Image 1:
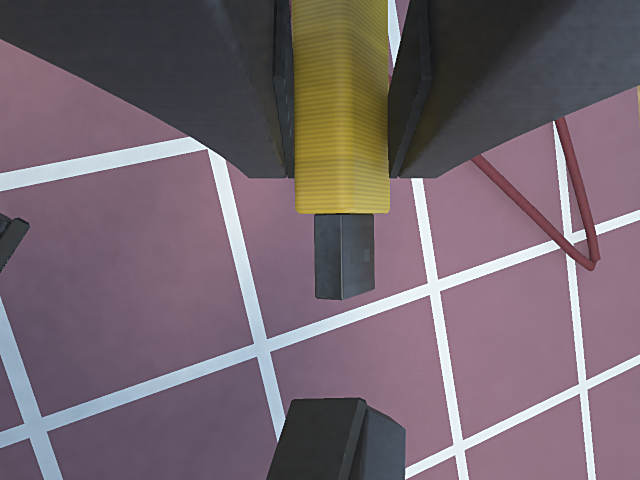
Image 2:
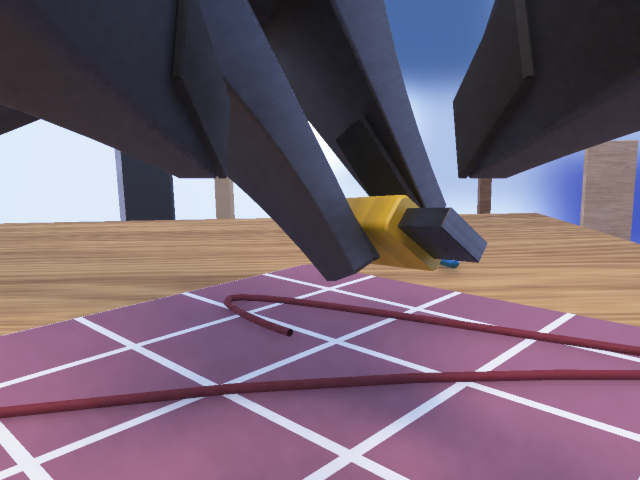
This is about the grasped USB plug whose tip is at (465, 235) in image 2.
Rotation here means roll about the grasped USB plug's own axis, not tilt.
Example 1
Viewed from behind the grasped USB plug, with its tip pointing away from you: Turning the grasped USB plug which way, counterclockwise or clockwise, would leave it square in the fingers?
Counterclockwise

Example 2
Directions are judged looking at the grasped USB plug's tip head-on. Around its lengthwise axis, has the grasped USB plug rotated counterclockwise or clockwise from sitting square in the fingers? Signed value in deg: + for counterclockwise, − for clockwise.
27
